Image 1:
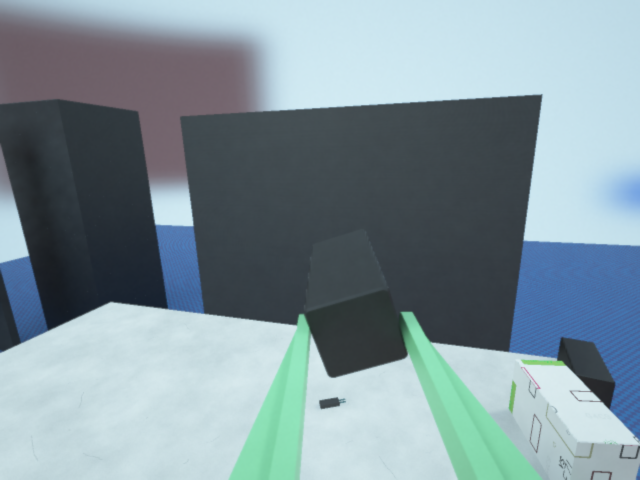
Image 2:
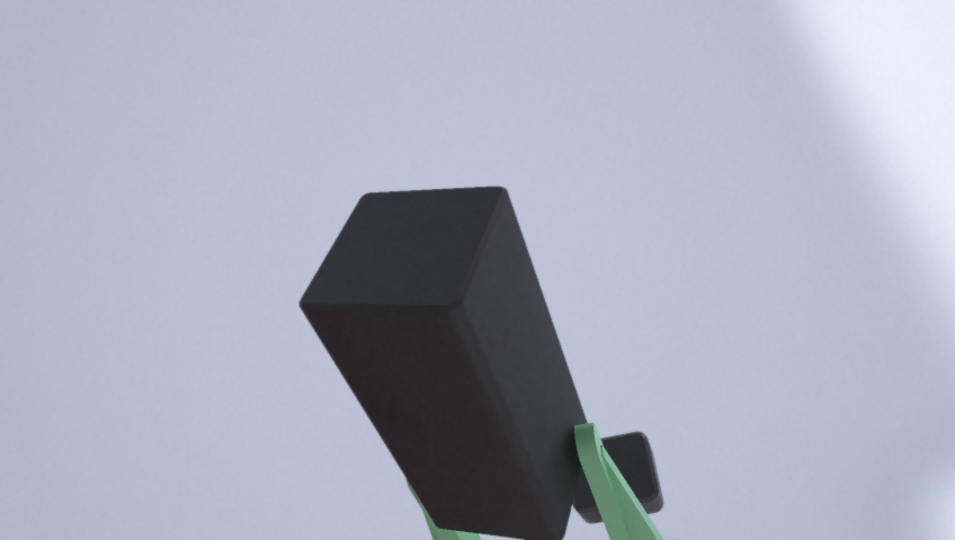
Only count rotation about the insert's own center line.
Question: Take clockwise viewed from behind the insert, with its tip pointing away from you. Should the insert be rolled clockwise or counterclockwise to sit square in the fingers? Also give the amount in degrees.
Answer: clockwise, 17 degrees
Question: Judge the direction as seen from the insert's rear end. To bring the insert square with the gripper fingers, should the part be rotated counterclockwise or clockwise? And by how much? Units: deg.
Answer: clockwise, 17 degrees
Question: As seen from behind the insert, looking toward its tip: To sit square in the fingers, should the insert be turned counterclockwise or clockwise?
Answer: clockwise
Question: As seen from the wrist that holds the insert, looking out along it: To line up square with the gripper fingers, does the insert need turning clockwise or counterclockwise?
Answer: clockwise
